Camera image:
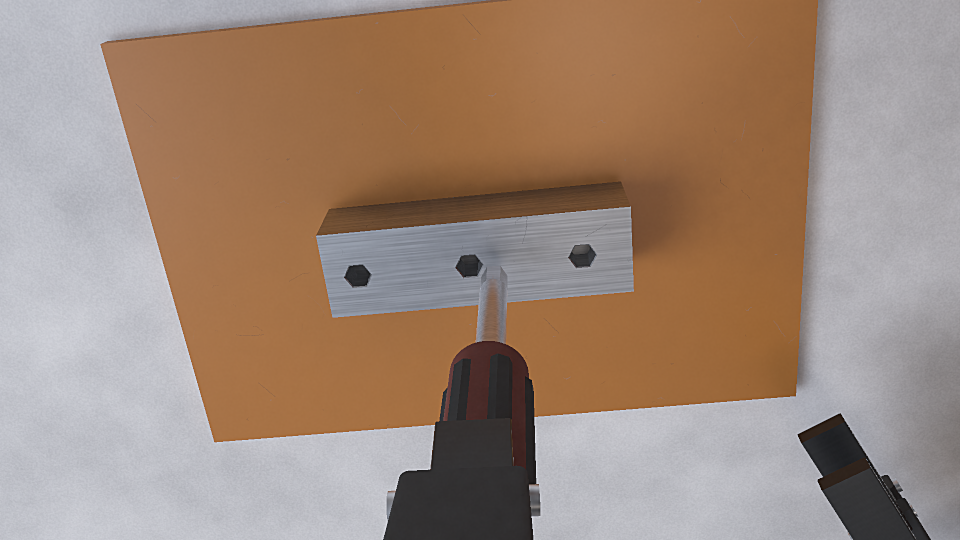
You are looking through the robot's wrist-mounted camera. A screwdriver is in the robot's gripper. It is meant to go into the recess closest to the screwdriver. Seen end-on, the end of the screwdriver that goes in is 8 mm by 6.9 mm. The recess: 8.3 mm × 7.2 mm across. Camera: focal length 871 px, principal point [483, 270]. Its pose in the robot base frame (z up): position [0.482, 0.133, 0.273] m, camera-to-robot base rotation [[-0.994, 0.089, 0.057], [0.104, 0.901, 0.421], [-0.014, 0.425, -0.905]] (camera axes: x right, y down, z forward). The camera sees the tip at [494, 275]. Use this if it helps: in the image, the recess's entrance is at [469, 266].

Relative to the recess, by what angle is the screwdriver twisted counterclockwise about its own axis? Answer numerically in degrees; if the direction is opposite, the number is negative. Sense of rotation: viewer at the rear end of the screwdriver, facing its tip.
-2.8
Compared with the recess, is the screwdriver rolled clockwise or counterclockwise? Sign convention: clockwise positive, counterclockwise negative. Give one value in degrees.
+2.8
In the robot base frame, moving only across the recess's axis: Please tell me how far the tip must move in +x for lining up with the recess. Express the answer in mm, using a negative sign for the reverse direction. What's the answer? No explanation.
+7.8
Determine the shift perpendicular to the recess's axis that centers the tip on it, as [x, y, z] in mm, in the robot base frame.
[7.8, 0.0, 0.0]
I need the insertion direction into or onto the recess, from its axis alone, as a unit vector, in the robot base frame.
[0.00, 0.00, -1.00]
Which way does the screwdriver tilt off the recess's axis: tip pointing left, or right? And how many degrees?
Right, 1.2°
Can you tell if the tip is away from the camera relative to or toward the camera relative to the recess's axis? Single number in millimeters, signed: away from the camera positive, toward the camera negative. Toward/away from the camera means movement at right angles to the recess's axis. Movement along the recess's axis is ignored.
-1.1
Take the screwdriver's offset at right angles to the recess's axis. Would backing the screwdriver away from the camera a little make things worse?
No
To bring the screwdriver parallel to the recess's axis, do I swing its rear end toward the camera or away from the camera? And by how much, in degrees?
Toward, 1.2°
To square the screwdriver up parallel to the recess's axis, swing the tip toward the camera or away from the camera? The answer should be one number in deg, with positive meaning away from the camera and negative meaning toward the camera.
+1.2
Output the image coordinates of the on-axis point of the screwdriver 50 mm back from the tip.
[489, 365]
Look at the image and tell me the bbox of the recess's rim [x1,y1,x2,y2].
[456, 255, 482, 277]
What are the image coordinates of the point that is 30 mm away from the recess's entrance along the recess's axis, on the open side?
[466, 311]
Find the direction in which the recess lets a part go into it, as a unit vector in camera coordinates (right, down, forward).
[0.01, -0.42, 0.91]
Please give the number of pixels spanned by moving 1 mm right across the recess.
3.2
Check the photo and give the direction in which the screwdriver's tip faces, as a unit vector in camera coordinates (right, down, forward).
[0.04, -0.44, 0.90]
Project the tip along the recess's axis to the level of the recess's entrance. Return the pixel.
[494, 264]
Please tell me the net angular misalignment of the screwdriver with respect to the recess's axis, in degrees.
1.7°
